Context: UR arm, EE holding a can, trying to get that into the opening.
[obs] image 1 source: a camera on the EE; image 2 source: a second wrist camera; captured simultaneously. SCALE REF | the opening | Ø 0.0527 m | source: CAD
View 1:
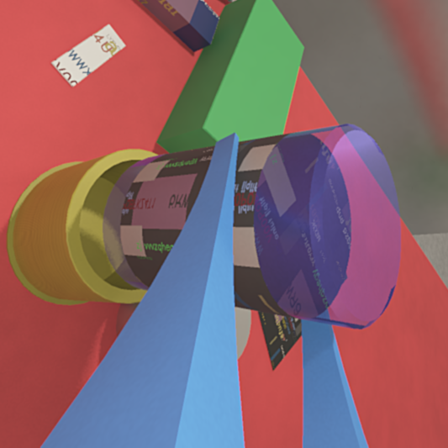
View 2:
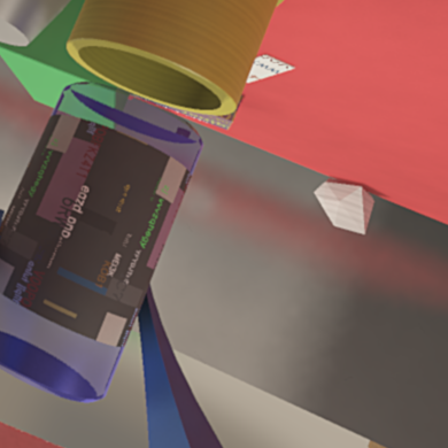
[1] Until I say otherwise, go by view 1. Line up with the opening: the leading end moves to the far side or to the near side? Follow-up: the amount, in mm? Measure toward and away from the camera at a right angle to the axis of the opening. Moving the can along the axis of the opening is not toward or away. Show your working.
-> View 1: leading end at (161, 220), opening at (141, 221)
View 2: leading end at (132, 114), opening at (147, 79)
Let g be the gap along the axis, d the offset away from view 1's camera, and s the offset downward in view 1
s ≈ 0.5 mm
In view 1 it looks 7.6 mm out along the axis: 0.59 g + 0.81 d = 7.6
In view 2 it looks 12.8 mm out along the axis: 0.97 g + 0.14 d - 0.19 s = 12.8
Solving: g = 13.3 mm, d = -0.3 mm
Final answer: far side, 0.3 mm

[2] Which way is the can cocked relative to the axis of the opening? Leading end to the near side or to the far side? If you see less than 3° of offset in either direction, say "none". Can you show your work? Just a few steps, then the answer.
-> Leading end at (161, 220)
50 mm back along its center line: (258, 220)
If it were straight, that would be at (261, 206)
The difference has a component of 3.9 px to the near side
At about 1.87 px/mm, that's 3.9 / 1.87 = 2.1 mm
Its back end leans asin(2.1 / 50) = 2° that way, so its leading end points to the far side
Final answer: none

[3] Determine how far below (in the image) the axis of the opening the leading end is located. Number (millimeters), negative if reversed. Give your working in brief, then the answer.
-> Leading end at (161, 220), opening at (141, 221)
Gap along the axis ≈ 13.3 mm
Pushed straight in, it lands at (140, 222)
Its miss has a component of 1.2 px toward the bottom of the picture
Scale that way ≈ 2.45 px/mm
Offset = 1.2 / 2.45 = 0.5 mm
Final answer: 0.5

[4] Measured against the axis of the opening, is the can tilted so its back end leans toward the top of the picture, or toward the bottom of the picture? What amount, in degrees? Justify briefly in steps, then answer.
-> Leading end at (161, 220)
50 mm back along its center line: (258, 220)
If it were straight, that would be at (261, 206)
The difference has a component of 12.6 px toward the bottom of the picture
At about 3.18 px/mm, that's 12.6 / 3.18 = 4.0 mm
Its back end leans asin(4.0 / 50) = 5° that way, so its leading end points toward the top of the picture
Final answer: down, 5°
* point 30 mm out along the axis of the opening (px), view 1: (190, 214)
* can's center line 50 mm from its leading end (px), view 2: (75, 249)
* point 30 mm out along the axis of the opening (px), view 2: (114, 158)
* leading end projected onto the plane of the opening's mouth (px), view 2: (147, 79)
